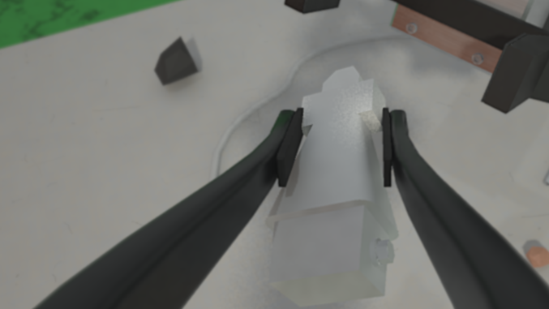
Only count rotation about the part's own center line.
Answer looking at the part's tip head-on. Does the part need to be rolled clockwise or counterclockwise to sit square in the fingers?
counterclockwise
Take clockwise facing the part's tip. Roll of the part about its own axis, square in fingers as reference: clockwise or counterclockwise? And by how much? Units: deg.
clockwise, 22°
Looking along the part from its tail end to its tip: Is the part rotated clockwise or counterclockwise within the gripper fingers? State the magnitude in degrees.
counterclockwise, 22°
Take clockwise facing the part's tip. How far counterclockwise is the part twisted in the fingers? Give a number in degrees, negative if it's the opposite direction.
-22
